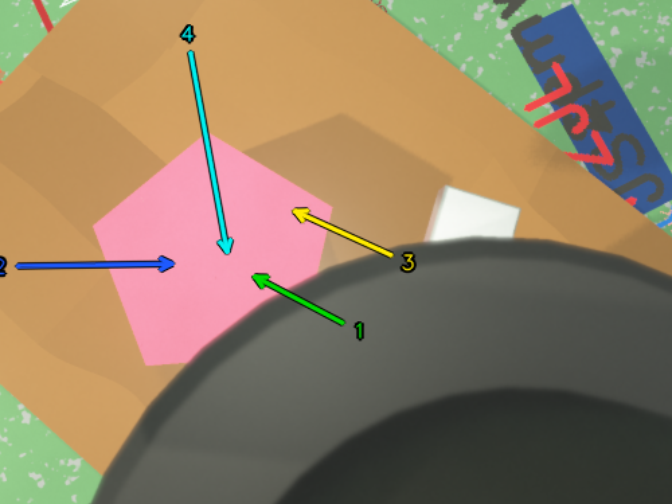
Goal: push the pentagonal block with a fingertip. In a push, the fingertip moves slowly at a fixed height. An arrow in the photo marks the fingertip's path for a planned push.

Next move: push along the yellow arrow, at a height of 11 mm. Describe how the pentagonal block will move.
It slides, and turns counterclockwise by about 15° (seen from above).

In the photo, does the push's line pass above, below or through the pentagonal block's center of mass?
Above it

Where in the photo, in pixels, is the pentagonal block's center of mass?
[221, 259]

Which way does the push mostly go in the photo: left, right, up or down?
left
